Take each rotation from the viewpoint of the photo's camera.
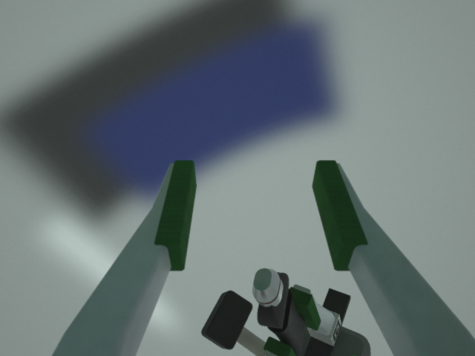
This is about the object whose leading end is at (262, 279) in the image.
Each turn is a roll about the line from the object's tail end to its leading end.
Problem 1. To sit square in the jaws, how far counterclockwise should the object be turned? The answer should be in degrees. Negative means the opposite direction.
-15
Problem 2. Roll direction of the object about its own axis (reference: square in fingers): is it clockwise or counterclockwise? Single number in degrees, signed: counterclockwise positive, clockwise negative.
15
